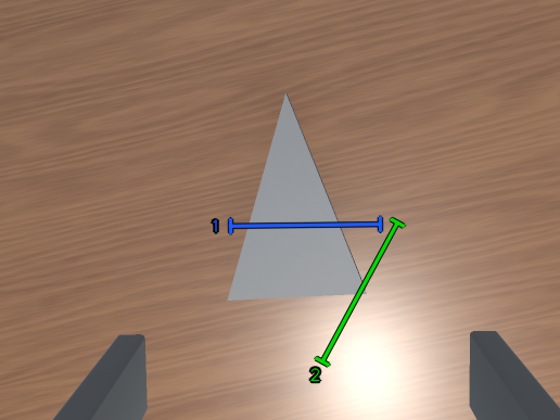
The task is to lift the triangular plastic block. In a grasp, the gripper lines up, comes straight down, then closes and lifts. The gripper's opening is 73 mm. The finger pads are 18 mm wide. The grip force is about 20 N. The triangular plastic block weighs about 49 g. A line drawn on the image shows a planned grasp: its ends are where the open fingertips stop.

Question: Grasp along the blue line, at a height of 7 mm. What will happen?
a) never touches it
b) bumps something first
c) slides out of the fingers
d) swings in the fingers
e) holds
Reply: e
